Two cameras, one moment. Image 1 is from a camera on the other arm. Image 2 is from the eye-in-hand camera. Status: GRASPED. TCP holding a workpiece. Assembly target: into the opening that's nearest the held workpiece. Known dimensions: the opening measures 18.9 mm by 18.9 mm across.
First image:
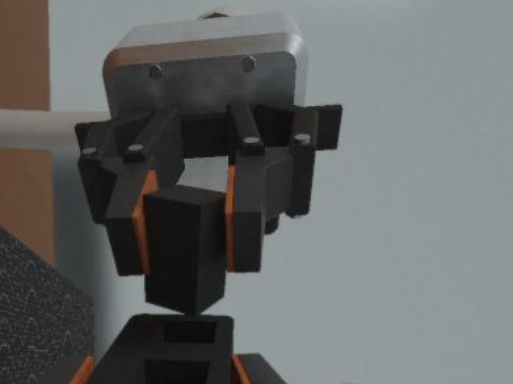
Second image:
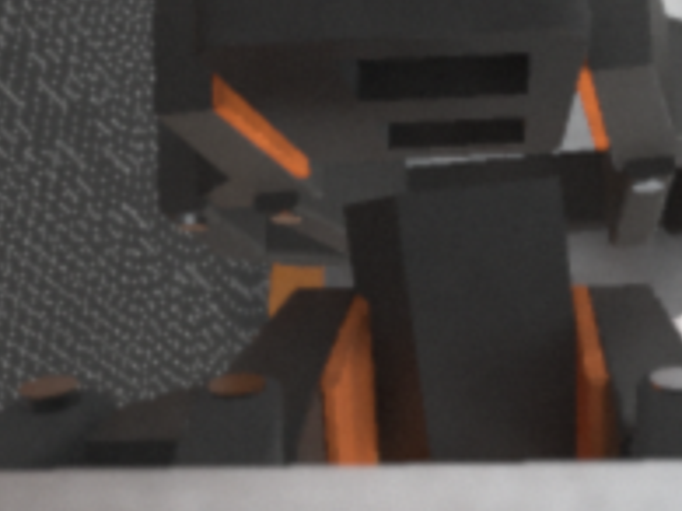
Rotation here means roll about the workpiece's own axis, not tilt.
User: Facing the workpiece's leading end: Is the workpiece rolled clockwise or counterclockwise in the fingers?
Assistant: counterclockwise

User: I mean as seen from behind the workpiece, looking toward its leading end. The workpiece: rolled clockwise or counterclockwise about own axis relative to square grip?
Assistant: clockwise

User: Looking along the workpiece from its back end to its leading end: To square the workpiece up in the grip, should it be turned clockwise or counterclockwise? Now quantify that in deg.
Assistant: counterclockwise, 25 degrees

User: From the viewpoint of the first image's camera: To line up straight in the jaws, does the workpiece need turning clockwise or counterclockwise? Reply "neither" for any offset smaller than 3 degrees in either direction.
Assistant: counterclockwise
